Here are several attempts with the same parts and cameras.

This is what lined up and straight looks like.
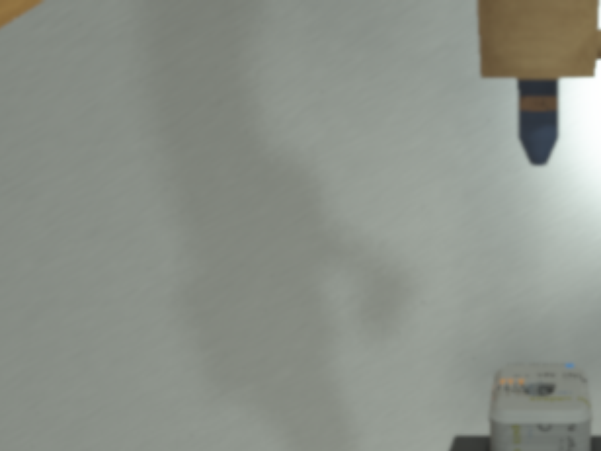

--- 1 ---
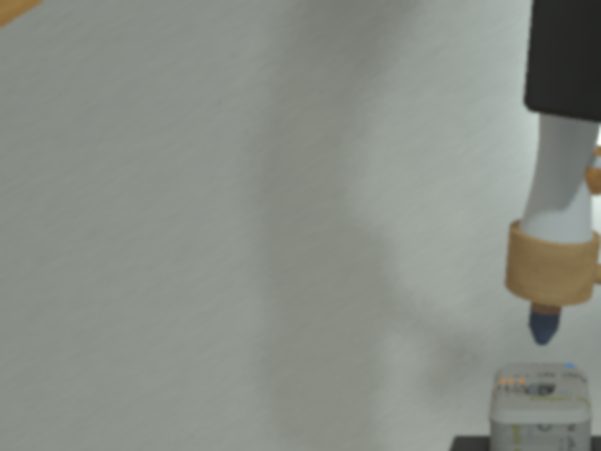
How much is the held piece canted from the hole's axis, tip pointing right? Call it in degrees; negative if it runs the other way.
-7.0

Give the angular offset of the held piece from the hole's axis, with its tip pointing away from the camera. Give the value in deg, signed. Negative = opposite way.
2.2

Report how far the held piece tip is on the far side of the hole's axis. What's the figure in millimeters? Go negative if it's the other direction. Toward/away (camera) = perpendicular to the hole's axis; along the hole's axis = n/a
9.8

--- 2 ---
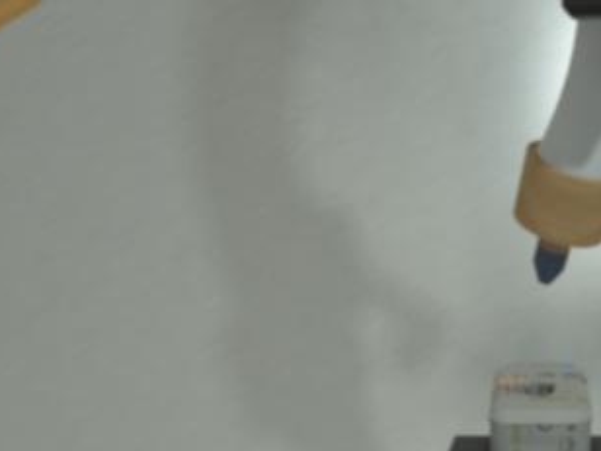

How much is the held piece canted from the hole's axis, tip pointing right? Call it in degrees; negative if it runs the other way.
-14.0

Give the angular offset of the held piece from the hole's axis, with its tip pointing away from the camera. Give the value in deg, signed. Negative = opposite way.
10.9

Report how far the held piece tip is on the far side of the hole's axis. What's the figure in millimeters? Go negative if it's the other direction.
10.0

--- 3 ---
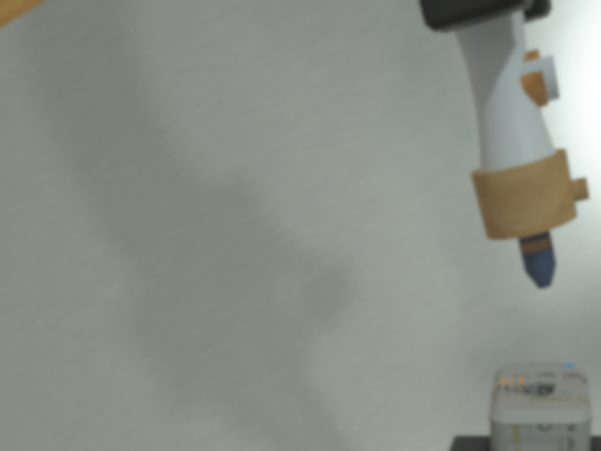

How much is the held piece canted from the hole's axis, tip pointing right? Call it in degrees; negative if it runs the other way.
12.4

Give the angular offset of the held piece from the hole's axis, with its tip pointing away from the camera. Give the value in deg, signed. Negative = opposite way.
-1.1

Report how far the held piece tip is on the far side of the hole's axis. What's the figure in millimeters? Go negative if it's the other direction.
10.5

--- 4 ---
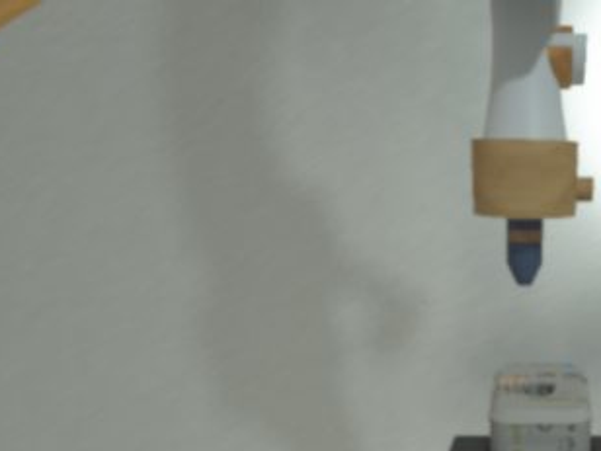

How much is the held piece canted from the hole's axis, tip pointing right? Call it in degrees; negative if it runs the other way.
-1.2

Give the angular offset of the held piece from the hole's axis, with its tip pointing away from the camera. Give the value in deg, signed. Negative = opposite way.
-6.6

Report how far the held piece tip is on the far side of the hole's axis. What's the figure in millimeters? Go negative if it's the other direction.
-1.9

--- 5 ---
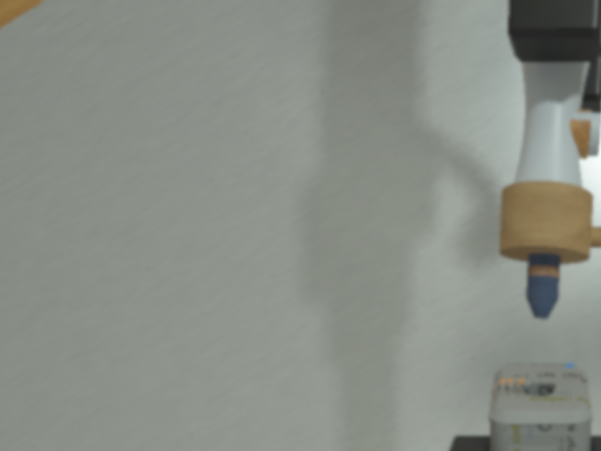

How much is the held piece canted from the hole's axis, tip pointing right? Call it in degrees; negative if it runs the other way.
-3.2

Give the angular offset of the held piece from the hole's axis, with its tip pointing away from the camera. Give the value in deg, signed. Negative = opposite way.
-25.3

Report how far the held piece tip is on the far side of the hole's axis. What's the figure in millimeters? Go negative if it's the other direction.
4.1

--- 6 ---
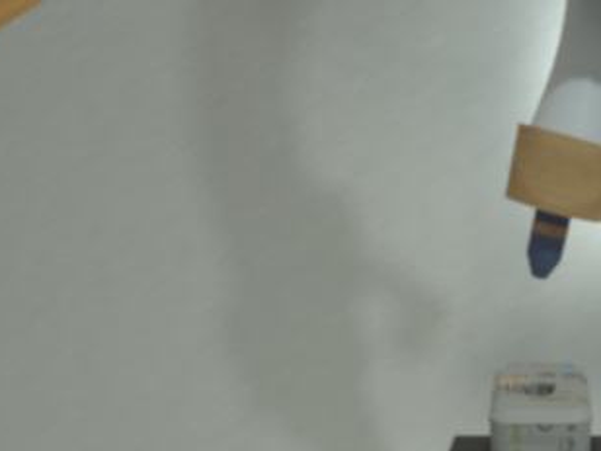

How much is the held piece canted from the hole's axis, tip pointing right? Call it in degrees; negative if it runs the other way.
-13.5

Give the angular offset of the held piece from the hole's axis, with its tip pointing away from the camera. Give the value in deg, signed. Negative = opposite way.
-5.8

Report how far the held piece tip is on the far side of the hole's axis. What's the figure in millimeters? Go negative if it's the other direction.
-0.1

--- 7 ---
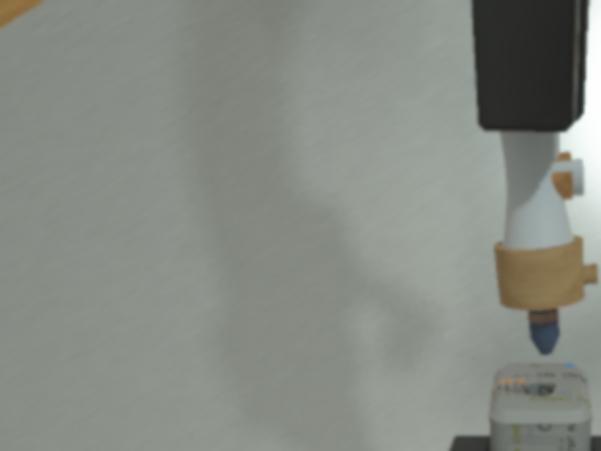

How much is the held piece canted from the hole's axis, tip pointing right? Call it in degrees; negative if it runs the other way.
4.3

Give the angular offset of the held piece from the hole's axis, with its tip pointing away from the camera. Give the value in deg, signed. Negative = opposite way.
-4.4

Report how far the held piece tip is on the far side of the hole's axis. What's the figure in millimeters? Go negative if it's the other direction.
11.2
